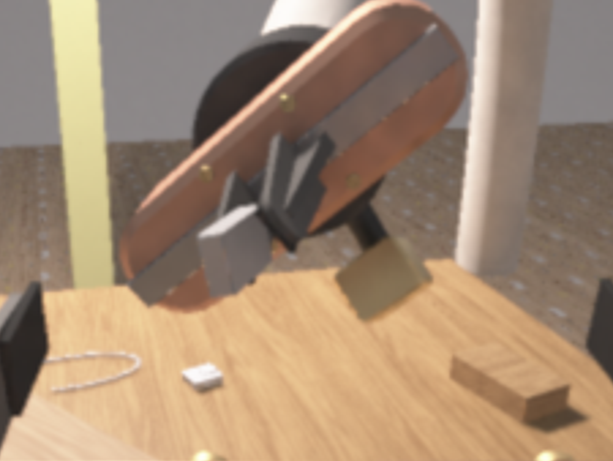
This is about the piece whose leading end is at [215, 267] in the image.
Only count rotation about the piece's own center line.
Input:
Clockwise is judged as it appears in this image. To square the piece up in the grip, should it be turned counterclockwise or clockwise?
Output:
counterclockwise
